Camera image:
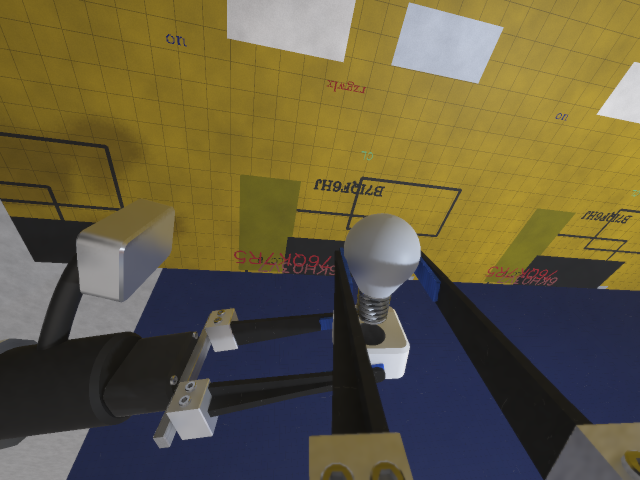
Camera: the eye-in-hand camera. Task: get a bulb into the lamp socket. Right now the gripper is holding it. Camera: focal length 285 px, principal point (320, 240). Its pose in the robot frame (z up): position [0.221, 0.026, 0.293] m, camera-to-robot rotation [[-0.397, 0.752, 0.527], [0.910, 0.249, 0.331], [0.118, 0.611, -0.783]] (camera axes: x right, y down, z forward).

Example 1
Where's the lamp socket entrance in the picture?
(369, 333)
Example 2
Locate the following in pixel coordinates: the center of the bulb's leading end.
(371, 314)
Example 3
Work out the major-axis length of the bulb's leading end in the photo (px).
30 px
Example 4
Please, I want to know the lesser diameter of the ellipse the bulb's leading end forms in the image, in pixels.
19 px
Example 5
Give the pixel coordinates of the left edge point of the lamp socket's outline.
(353, 330)
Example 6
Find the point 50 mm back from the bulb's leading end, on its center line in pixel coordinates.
(384, 226)
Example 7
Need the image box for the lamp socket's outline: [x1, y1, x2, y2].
[353, 322, 385, 345]
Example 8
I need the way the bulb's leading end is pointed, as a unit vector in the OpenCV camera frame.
[-0.05, 0.90, 0.43]
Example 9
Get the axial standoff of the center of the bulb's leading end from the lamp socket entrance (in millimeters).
18.3 mm
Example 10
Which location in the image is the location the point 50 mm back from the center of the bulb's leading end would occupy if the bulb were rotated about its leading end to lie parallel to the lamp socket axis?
(382, 226)
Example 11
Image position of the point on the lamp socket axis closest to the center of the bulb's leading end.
(372, 307)
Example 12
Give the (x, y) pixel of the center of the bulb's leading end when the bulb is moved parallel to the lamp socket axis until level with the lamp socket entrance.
(367, 340)
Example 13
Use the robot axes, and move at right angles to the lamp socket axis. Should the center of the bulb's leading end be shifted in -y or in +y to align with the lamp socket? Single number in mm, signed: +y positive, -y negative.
2.7
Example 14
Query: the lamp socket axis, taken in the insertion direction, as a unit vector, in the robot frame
[0.92, 0.34, 0.21]
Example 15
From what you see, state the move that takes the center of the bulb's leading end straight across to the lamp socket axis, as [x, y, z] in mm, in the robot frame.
[0.1, 2.7, -4.8]
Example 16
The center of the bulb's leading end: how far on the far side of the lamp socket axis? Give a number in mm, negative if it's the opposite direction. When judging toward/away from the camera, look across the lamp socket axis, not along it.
-5.5
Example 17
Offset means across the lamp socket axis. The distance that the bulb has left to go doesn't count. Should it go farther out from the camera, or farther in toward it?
Farther out from the camera, 5.5 mm.
